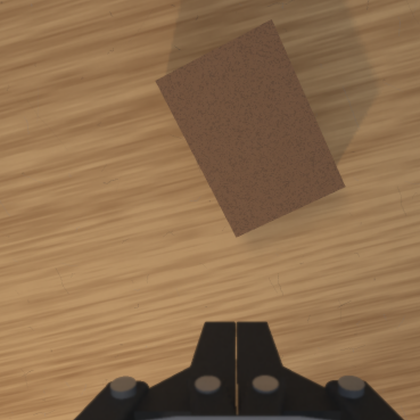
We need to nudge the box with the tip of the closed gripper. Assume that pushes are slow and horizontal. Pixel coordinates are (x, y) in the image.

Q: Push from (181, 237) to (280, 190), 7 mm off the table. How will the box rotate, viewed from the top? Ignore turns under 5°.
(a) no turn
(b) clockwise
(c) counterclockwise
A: c
